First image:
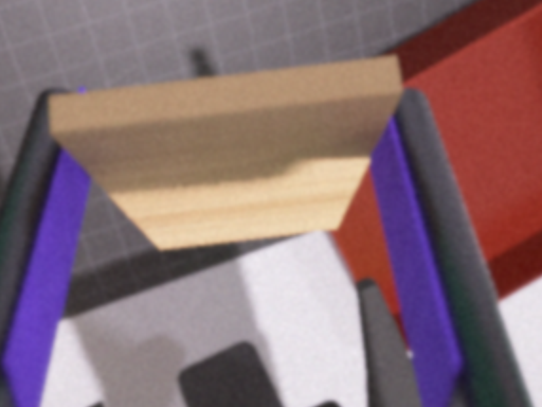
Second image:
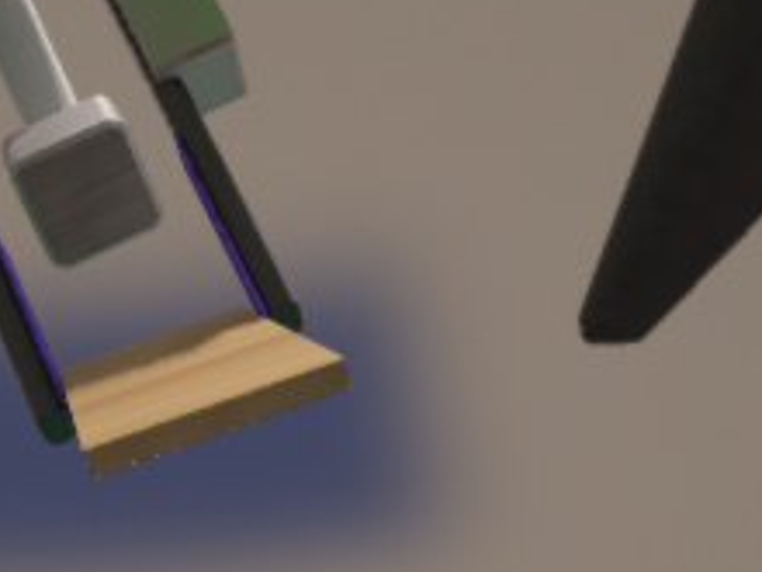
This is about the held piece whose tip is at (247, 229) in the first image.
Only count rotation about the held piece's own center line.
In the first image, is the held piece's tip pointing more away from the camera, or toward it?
Away
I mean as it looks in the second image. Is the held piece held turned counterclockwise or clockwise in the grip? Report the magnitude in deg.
Clockwise, 6.1°
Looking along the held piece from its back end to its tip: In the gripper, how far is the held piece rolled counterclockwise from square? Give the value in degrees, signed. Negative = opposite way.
6.1
